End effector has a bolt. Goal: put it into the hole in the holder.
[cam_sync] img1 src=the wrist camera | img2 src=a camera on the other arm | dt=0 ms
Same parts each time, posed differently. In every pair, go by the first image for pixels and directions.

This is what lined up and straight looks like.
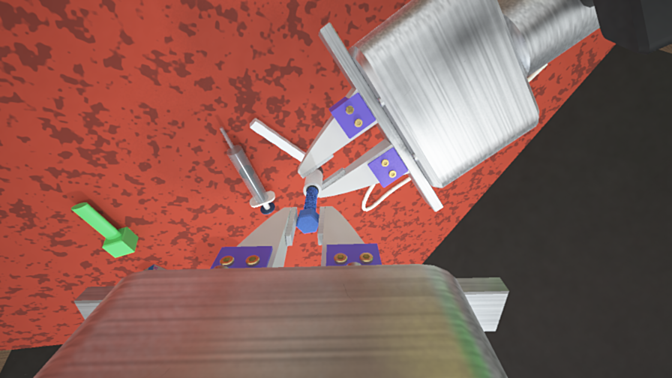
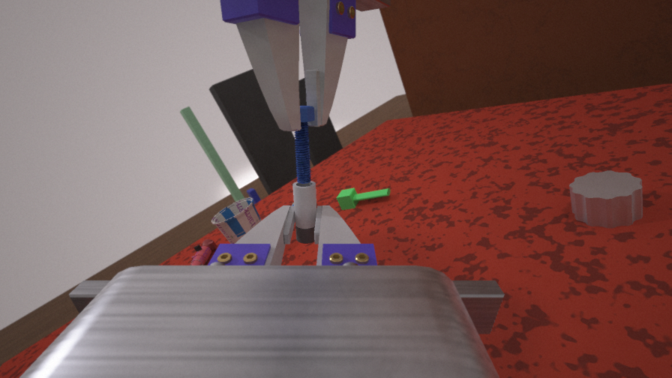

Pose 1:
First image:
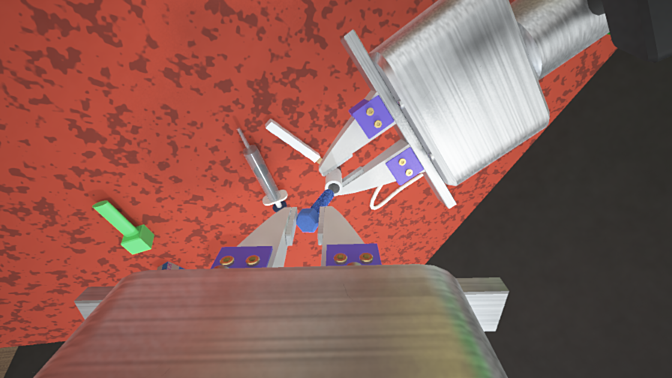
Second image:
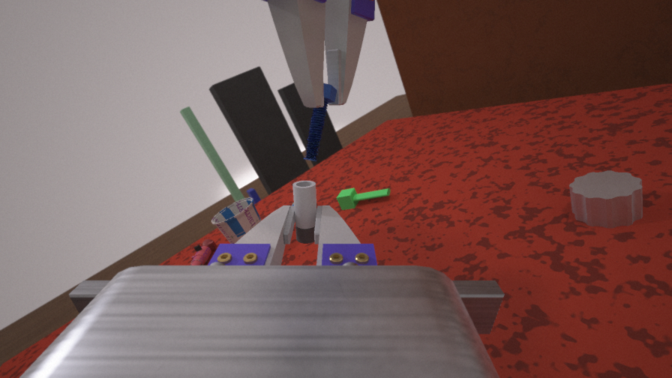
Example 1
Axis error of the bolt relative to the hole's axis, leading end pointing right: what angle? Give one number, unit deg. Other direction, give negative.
18
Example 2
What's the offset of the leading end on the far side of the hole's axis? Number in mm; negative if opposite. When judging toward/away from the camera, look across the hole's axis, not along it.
-1.8
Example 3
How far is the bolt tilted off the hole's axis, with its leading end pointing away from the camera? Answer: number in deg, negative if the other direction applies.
1
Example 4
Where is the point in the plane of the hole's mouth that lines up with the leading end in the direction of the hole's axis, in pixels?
[329, 185]
